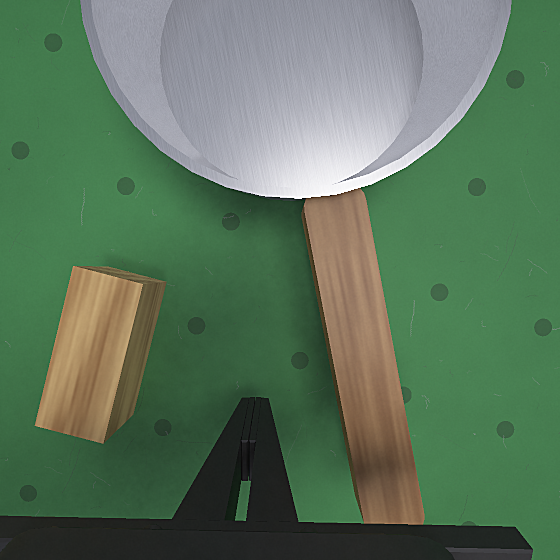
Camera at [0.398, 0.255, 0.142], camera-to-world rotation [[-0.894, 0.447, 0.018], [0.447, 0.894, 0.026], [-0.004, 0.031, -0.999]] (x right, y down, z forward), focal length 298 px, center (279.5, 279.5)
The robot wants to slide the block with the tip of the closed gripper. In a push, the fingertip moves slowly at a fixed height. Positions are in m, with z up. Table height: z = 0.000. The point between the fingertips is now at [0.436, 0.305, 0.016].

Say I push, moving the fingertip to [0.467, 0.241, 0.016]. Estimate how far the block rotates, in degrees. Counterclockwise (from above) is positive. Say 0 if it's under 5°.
28

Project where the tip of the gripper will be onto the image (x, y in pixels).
[121, 313]

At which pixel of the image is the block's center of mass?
[106, 347]

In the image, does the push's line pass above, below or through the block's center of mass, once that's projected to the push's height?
Above it
